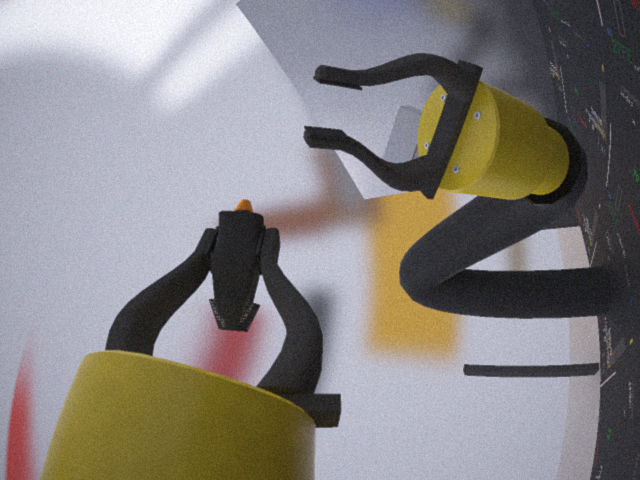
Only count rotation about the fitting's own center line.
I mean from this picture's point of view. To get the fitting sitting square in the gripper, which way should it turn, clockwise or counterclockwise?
Counterclockwise

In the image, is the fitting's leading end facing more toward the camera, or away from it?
Away

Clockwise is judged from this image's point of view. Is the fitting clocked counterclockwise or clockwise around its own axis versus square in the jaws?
Clockwise
